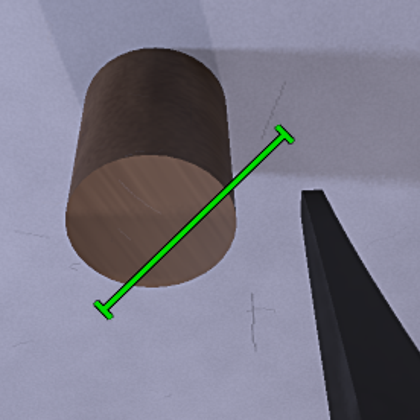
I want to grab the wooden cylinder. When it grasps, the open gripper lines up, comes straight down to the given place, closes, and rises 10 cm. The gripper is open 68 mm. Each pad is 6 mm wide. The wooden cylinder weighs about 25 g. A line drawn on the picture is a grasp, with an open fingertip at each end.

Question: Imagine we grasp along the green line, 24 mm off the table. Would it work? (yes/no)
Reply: no
